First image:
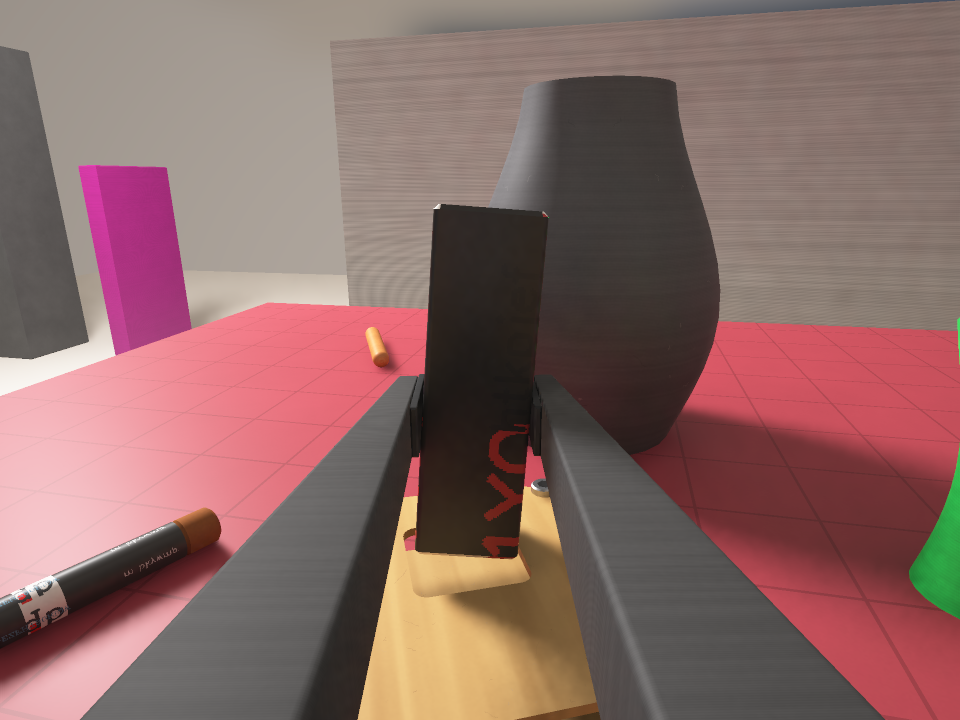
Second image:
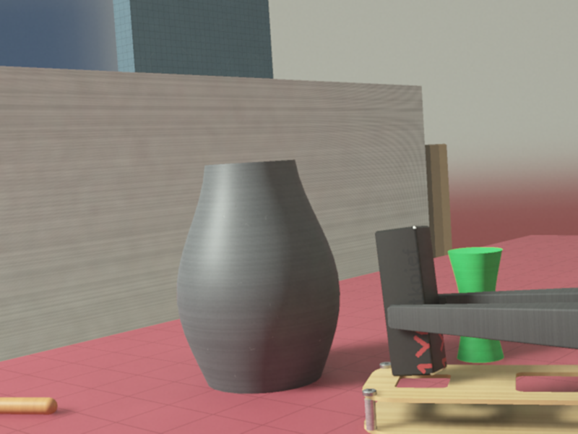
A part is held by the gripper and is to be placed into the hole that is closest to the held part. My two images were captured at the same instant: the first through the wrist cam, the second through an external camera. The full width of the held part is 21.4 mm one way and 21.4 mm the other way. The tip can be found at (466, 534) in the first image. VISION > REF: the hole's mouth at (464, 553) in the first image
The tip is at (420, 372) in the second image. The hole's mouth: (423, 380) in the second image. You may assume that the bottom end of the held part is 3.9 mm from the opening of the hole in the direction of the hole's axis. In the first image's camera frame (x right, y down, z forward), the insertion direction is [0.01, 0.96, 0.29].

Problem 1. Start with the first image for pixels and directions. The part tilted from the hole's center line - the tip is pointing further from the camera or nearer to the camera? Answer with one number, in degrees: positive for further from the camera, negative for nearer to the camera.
-6
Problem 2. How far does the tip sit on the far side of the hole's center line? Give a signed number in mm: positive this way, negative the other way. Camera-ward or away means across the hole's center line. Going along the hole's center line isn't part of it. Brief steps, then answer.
The first image: tip at (466, 534), hole at (464, 553)
The second image: tip at (420, 372), hole at (423, 380)
Let g be the gap along the axis, d the offset away from the first image's camera, and s the offset to the right in the first image
s ≈ 0.6 mm
In the first image it looks 4.1 mm out along the axis: 0.82 g + 0.58 d = 4.1
In the second image it looks -1.3 mm across the axis (right is positive): -0.95 d + 0.31 s = -1.3
Solving: g = 3.9 mm, d = 1.6 mm
Answer: 1.6
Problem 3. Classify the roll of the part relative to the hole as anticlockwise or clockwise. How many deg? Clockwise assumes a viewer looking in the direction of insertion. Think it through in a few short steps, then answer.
Across its tip, its midline runs from (422, 531) to (509, 536)
Matched to the hole, that would run from (423, 536) to (508, 532)
So it's rolled about 12° clockwise
Answer: 12° clockwise
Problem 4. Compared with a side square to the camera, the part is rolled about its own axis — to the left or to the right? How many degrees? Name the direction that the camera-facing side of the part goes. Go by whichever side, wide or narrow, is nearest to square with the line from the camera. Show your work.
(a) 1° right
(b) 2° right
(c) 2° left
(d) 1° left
Across its tip, its midline runs from (422, 531) to (509, 536)
Square to the camera, that would run from (423, 530) to (509, 537)
So it's rolled about 2° to the right
Answer: b
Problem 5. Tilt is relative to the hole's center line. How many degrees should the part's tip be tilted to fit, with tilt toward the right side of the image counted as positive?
5°
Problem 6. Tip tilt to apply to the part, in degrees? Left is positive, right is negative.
-5°
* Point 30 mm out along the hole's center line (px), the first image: (461, 429)
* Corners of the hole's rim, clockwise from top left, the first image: (401, 529), (503, 516), (535, 580), (414, 599)
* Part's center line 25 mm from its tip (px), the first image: (474, 427)
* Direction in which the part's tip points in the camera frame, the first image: [-0.07, 0.98, 0.19]
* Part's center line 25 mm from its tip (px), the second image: (413, 320)
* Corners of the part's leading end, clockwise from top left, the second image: (394, 376), (408, 370), (445, 368), (432, 375)
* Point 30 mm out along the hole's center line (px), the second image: (419, 319)
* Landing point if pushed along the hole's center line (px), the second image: (420, 380)
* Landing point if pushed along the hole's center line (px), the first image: (466, 549)
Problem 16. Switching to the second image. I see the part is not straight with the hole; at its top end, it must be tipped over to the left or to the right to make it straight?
It must be tipped to the right.
